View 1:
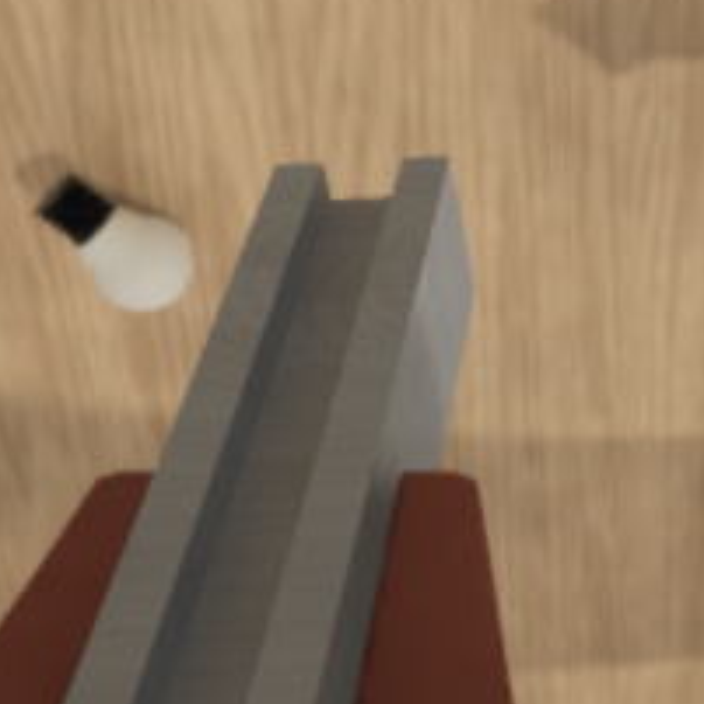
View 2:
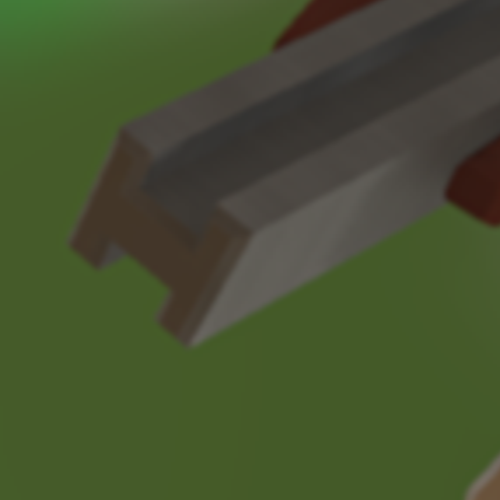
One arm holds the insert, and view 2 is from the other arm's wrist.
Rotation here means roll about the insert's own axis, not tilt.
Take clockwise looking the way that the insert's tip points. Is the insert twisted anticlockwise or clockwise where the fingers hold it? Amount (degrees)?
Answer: Anticlockwise, 3 degrees

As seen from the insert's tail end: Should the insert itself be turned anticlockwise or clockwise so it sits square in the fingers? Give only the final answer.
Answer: Clockwise

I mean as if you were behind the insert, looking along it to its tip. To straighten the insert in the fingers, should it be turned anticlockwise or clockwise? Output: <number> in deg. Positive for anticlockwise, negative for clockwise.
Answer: -3
